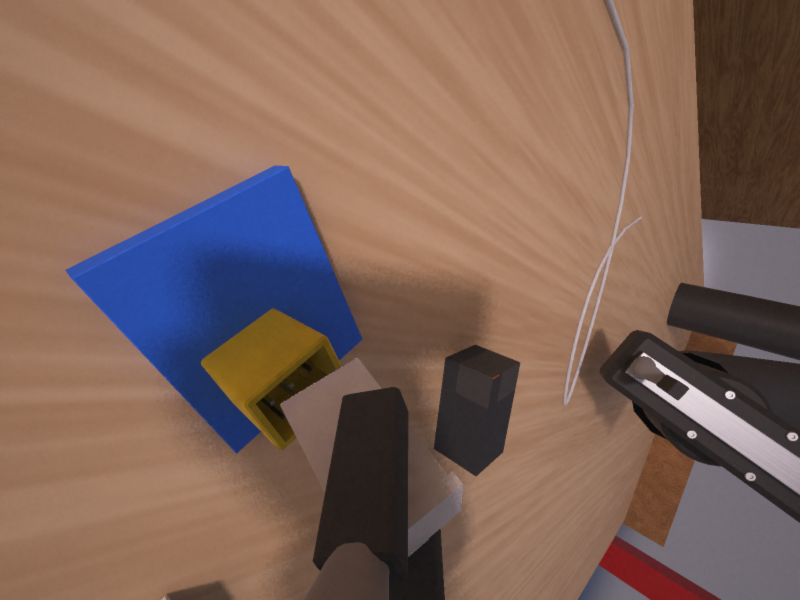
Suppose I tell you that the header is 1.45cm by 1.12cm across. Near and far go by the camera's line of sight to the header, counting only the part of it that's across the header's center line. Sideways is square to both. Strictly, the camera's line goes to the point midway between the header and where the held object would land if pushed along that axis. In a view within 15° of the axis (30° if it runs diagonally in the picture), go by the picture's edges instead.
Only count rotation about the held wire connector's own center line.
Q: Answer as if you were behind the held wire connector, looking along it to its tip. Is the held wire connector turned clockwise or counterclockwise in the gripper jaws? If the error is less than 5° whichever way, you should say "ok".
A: ok
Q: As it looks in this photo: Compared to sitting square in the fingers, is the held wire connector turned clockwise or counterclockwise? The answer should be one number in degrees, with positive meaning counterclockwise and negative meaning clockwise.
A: -2
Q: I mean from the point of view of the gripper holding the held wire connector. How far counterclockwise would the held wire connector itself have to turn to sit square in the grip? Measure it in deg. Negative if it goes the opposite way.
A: 2
